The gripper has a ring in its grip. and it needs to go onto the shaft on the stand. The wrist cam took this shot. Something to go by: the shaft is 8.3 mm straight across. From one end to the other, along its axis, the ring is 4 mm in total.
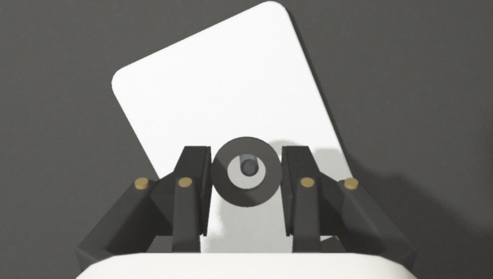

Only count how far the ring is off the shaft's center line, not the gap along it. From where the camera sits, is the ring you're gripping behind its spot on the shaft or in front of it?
In front
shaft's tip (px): [249, 169]
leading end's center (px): [246, 170]
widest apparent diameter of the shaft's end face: 11 px
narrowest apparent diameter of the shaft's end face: 10 px
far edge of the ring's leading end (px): [250, 203]
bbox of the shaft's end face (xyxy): [244, 164, 255, 174]
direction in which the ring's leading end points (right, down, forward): [0.00, -0.18, 0.98]
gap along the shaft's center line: 0.7 cm
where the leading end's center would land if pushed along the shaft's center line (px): [245, 165]
